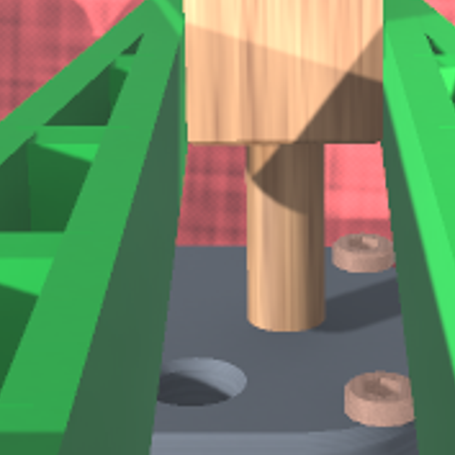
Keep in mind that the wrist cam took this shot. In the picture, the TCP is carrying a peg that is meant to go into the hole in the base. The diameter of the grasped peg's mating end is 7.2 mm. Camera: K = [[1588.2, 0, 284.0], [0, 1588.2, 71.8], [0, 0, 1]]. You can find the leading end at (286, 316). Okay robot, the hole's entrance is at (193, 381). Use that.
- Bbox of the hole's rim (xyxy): [149, 361, 237, 401]
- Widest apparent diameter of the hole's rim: 88 px
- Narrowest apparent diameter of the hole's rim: 40 px
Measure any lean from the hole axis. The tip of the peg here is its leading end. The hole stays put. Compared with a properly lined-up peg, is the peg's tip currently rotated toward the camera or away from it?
The tip is rotated 2° toward the camera.
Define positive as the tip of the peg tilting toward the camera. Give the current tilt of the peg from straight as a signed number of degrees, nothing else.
2
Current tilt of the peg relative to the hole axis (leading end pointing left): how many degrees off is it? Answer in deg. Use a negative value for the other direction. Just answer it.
0
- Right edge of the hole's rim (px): (237, 380)
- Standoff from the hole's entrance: 1.5 mm
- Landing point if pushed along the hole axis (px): (286, 331)
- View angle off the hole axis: 63°
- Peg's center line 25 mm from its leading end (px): (284, 56)
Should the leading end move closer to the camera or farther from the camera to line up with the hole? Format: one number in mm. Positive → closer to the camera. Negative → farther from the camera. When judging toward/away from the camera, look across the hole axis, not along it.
10.0
